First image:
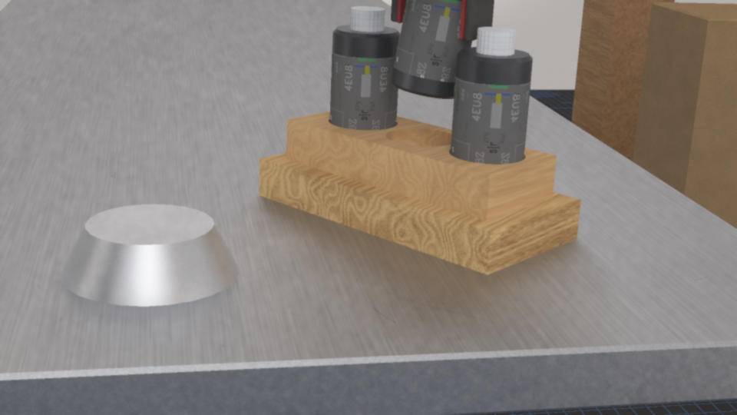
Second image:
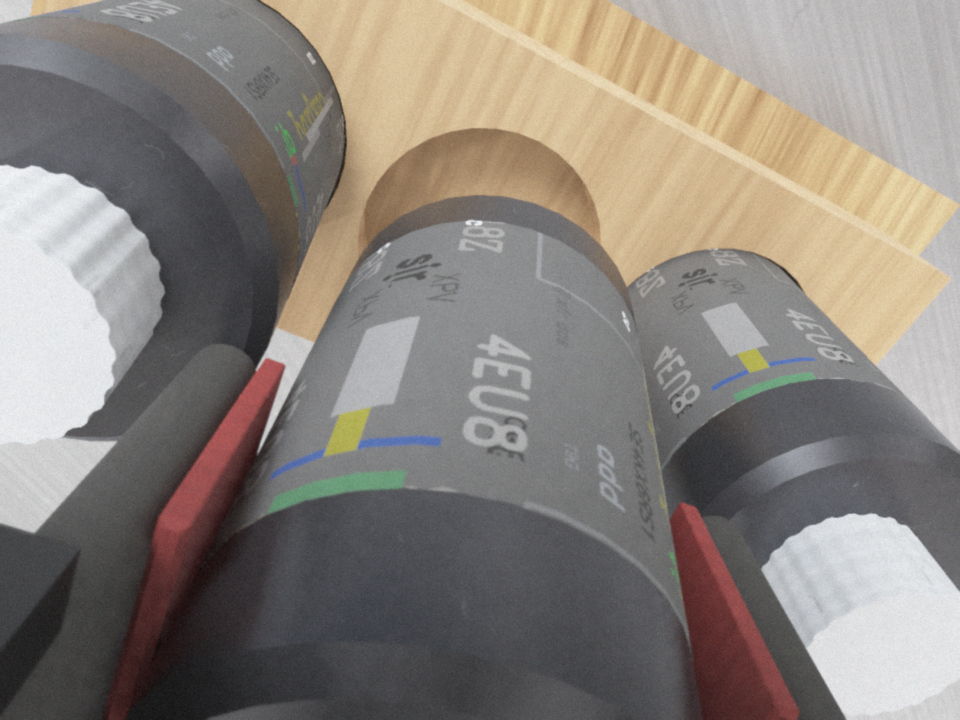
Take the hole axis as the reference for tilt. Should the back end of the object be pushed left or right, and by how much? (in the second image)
Right, 8°

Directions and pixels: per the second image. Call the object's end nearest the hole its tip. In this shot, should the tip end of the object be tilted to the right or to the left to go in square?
It should be tilted to the left.

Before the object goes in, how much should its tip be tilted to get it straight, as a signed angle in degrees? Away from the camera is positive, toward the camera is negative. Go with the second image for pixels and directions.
+2°

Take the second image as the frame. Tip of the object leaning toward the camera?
Yes

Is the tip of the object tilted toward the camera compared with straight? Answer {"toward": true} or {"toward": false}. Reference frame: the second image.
{"toward": true}
